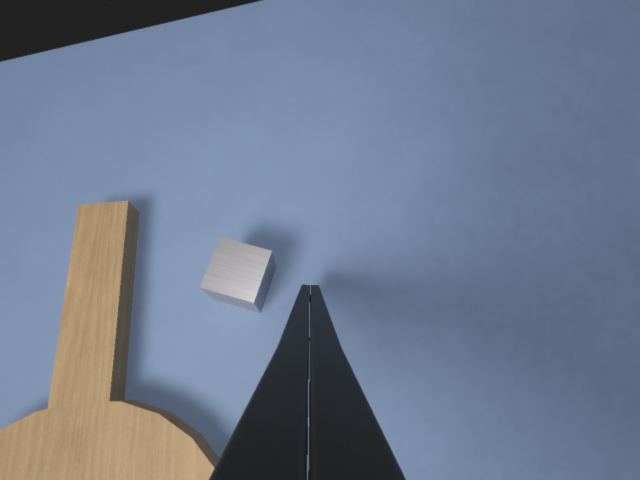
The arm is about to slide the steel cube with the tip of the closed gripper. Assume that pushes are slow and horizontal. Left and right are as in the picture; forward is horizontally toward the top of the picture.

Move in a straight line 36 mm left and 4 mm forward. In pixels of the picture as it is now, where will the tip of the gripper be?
[236, 287]

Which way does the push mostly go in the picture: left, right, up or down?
left

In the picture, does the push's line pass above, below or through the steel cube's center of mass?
Below it

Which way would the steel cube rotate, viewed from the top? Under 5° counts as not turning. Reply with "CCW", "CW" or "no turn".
CW

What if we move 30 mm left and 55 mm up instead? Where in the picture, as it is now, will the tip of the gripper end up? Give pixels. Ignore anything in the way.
[223, 259]
